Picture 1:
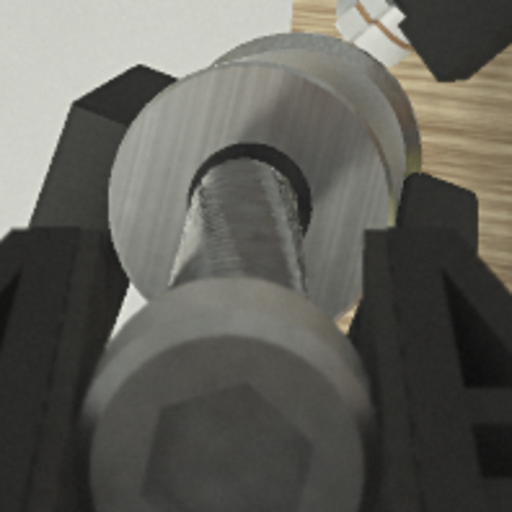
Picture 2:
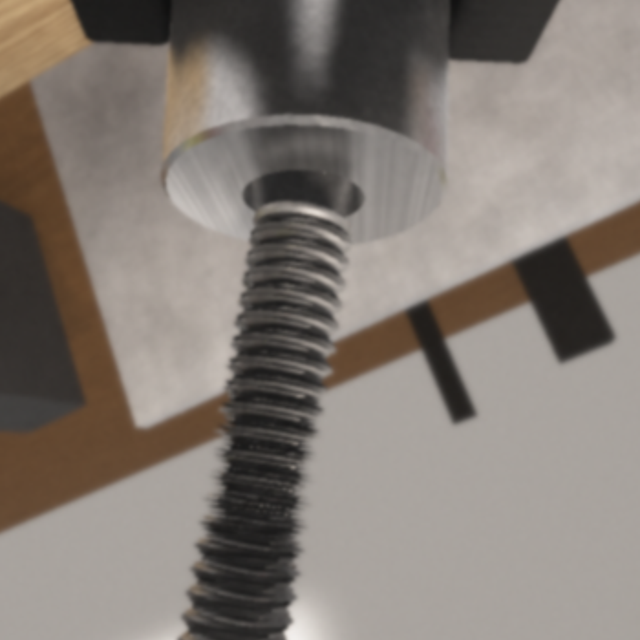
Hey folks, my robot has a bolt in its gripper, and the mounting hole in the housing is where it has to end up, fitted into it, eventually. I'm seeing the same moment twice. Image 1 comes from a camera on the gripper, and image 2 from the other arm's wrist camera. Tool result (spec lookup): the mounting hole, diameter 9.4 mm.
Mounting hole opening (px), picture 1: [249, 205]
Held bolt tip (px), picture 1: [244, 209]
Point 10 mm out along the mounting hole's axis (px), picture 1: [232, 223]
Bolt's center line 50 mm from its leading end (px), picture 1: [229, 423]
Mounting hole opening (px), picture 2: [303, 199]
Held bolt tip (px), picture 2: [304, 222]
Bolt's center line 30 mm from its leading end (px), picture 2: [236, 624]
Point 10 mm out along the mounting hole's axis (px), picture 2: [298, 326]
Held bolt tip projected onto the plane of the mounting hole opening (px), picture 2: [304, 198]
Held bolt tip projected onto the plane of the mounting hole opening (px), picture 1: [247, 206]

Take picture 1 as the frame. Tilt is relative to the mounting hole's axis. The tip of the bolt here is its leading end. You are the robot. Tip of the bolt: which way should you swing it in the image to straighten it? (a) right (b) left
a

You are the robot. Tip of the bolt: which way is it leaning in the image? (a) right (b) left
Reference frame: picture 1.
b

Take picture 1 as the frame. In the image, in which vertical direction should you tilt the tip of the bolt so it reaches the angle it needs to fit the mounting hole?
Down

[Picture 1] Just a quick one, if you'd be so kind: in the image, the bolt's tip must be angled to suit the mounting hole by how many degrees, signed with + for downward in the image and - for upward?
+3.3°

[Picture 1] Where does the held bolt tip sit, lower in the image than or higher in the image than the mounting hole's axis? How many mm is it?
0 mm

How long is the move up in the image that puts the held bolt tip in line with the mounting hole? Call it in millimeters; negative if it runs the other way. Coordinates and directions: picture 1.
0
